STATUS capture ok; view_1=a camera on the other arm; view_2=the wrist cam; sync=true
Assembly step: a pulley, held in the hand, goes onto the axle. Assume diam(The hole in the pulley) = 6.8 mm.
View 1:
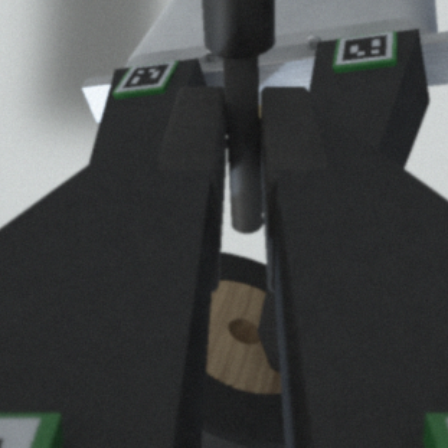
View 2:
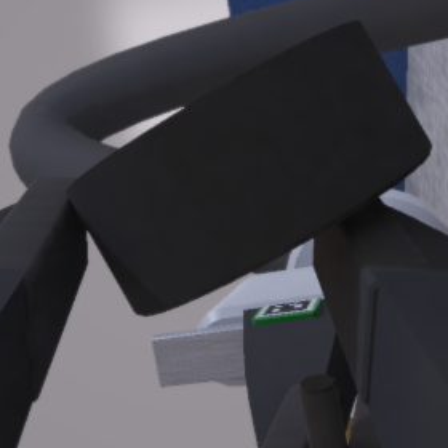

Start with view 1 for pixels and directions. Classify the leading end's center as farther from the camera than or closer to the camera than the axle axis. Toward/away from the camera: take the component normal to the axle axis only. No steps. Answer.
Closer
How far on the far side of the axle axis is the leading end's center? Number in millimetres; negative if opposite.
-2.0
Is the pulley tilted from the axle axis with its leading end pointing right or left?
Right
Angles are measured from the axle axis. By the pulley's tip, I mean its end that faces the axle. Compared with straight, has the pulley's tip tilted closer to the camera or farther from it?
Farther from the camera.
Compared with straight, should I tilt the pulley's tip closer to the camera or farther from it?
Closer to the camera.
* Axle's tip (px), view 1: (247, 225)
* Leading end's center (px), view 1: (244, 331)
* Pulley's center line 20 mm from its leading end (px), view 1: (213, 407)
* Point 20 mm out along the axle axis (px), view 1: (250, 308)
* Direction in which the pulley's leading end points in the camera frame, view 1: [0.32, -0.90, -0.30]
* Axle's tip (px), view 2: (316, 382)
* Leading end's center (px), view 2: (281, 231)
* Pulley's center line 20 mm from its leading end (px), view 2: (215, 117)
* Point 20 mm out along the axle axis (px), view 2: (293, 259)
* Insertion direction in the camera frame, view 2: [0.20, 0.96, 0.17]
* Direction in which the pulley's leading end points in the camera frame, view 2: [0.50, 0.87, -0.02]
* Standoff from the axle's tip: 23.9 mm
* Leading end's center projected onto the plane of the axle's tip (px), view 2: (309, 376)
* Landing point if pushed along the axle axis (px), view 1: (240, 232)
